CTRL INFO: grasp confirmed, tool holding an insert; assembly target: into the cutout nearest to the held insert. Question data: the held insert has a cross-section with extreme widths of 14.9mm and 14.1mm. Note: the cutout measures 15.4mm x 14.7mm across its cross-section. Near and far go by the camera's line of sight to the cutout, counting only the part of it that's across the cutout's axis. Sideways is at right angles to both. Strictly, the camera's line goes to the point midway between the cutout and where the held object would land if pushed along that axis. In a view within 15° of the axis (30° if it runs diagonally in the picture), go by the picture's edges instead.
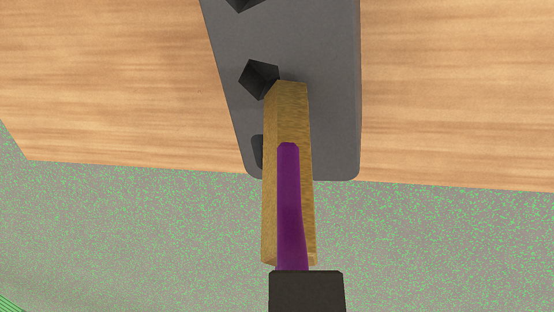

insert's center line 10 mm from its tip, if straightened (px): (282, 109)
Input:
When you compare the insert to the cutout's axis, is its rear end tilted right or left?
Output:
right
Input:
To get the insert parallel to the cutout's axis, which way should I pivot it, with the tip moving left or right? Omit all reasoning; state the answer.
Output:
right
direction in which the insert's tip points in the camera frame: [0.00, -0.85, 0.52]
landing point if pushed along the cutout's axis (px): (289, 89)
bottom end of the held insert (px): (287, 92)
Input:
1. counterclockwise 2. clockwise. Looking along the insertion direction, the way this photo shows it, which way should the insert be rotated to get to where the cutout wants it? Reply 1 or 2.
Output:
1
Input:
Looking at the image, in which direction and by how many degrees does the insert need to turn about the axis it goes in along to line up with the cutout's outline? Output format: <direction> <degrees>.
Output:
counterclockwise 3
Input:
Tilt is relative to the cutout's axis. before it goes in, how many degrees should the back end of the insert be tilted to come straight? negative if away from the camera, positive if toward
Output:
+14°
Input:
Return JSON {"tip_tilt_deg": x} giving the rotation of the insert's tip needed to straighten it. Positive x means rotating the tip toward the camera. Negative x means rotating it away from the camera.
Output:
{"tip_tilt_deg": -14}
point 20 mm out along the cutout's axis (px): (244, 112)
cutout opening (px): (260, 80)
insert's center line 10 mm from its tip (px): (288, 117)
